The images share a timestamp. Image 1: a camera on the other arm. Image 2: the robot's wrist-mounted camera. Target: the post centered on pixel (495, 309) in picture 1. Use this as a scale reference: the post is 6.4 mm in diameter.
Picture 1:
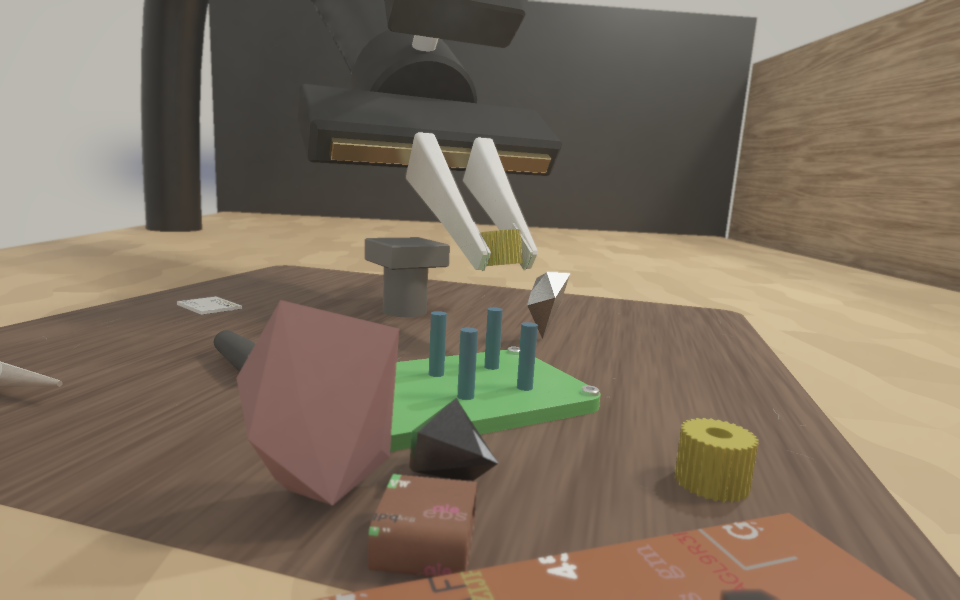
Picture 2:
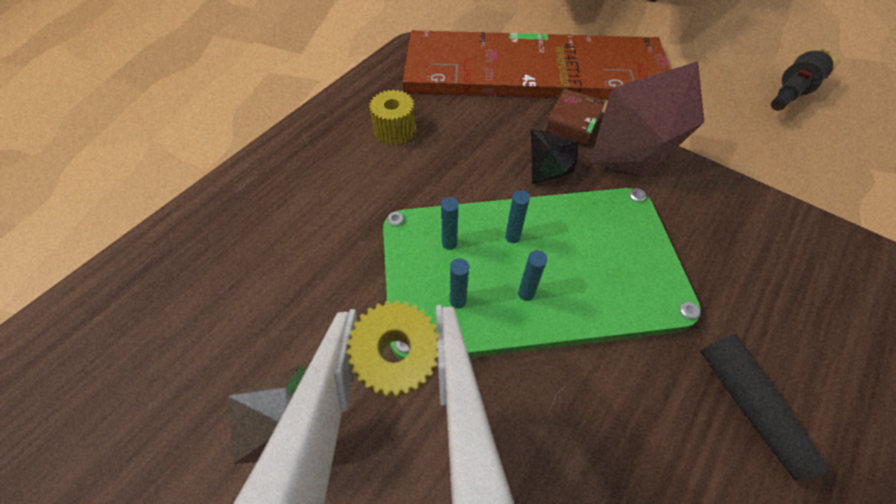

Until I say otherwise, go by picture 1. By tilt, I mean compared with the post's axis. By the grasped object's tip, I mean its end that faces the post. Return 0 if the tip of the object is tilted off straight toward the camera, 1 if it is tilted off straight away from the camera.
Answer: 0

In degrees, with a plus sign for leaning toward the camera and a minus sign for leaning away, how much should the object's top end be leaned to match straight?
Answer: +8.6°

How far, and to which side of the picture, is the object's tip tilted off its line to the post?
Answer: 8.4° to the right

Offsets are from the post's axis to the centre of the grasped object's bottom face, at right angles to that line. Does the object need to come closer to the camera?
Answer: Yes.

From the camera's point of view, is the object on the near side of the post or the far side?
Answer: The far side.

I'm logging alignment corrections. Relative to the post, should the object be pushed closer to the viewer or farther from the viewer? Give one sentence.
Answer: It should be pushed closer to the viewer.

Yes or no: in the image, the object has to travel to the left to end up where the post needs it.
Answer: Yes
